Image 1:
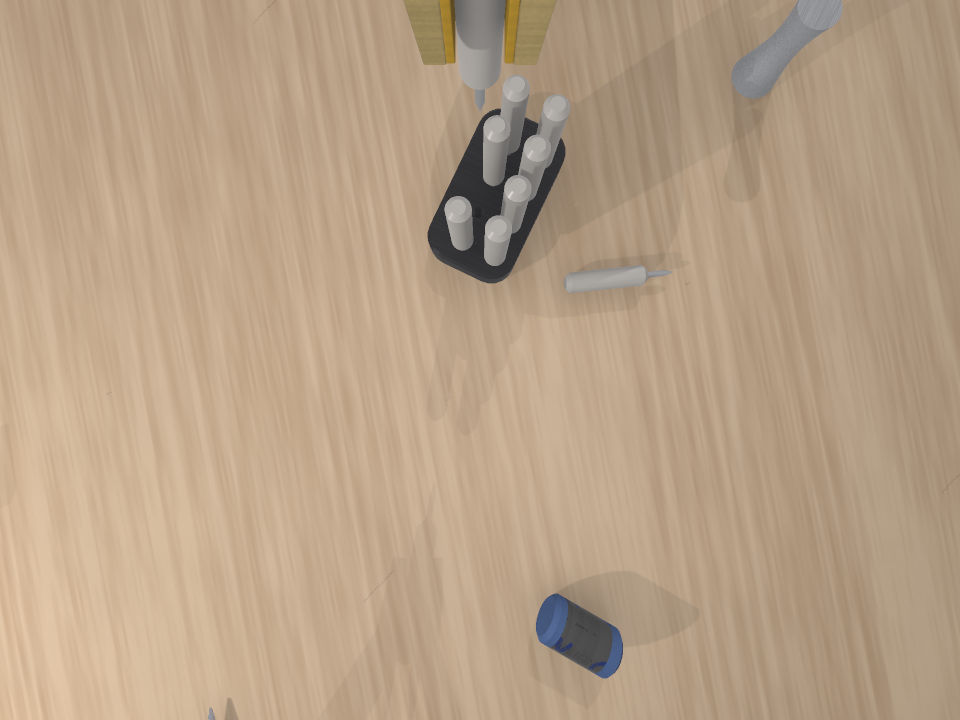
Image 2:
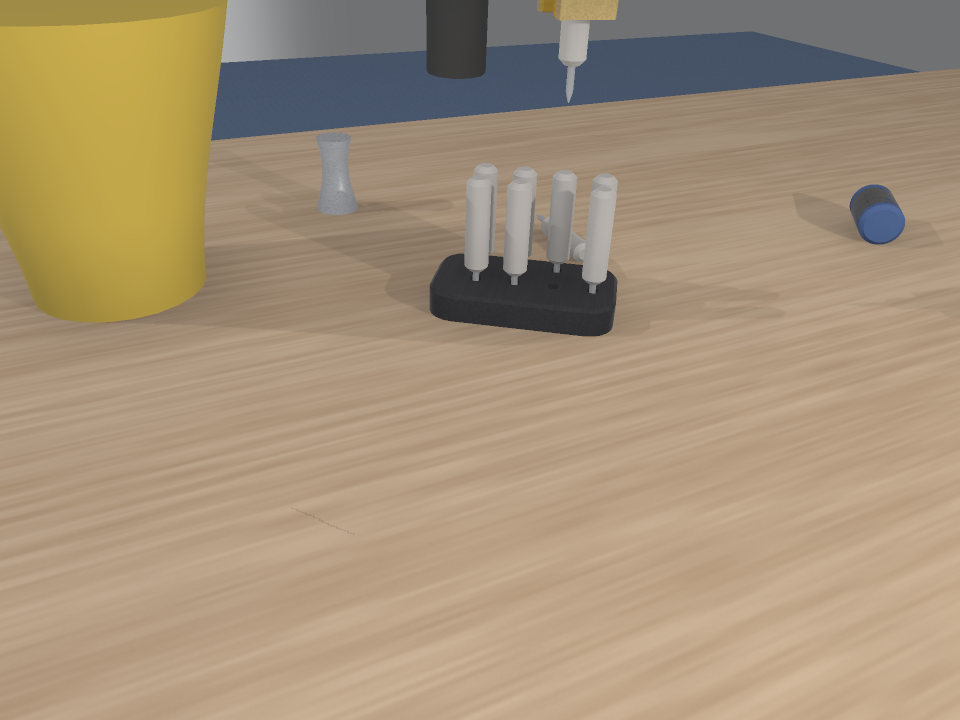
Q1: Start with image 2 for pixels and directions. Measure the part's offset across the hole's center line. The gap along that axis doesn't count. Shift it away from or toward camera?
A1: Toward
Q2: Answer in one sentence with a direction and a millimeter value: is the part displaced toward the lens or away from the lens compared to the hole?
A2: It is displaced 0.7 mm away from the lens.
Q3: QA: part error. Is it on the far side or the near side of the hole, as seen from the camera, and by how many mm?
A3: Far side, 0.7 mm
